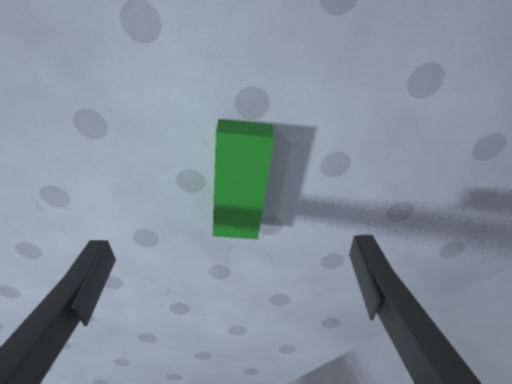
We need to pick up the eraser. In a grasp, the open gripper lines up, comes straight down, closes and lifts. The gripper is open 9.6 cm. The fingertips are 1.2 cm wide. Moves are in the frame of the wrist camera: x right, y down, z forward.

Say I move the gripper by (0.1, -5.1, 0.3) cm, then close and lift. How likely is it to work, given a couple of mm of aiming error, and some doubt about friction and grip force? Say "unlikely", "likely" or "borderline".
borderline

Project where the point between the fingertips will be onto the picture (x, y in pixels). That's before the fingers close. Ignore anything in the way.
(233, 121)

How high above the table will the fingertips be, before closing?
0.7 cm

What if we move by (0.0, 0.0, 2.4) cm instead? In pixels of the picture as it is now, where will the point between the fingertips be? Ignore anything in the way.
(235, 238)

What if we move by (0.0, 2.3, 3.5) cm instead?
(237, 281)

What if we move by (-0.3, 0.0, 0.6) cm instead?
(225, 245)
